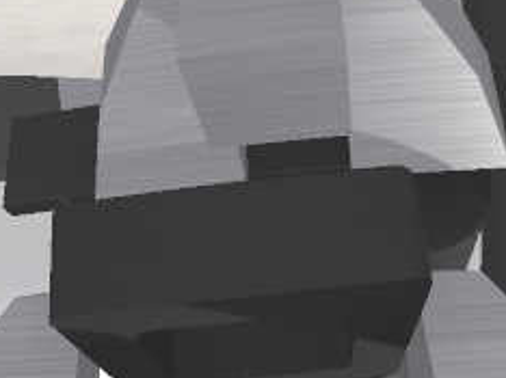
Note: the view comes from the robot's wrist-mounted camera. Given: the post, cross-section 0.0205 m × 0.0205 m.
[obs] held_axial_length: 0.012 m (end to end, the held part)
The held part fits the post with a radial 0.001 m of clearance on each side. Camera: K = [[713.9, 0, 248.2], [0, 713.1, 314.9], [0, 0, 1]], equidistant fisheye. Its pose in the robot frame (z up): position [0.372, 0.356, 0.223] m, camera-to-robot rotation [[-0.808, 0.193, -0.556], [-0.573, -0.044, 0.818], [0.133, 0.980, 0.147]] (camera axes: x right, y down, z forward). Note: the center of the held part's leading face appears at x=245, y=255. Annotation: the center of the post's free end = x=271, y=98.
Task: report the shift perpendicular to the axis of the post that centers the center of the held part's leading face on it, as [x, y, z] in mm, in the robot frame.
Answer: [-2.6, -2.7, 0.1]
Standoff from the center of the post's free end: 22 mm
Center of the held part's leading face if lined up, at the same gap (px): x=277, y=252

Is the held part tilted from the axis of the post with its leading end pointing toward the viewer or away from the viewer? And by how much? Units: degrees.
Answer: 1 degree toward

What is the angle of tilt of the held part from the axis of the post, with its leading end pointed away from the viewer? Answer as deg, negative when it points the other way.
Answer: -1

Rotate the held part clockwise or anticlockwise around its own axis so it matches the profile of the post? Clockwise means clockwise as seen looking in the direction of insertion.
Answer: Anticlockwise

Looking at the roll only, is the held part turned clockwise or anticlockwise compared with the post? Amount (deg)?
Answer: 4 degrees clockwise
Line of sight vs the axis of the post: 53 degrees

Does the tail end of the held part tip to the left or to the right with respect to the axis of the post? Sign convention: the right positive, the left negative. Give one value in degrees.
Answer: 3

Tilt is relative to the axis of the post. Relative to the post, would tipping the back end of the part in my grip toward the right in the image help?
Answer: No
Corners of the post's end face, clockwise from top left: x=175, y=59, x=345, y=39, x=352, y=134, x=210, y=148

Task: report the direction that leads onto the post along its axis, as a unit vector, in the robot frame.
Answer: [-0.36, 0.33, -0.87]
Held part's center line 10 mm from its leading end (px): x=252, y=337

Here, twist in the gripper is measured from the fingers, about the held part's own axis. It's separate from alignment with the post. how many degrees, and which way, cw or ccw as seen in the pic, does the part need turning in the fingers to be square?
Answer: 5° cw

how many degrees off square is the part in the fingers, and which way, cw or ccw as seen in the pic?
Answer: 5° ccw
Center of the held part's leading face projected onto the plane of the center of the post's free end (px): x=242, y=102

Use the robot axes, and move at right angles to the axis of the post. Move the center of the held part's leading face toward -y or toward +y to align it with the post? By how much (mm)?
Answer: 3 mm -y
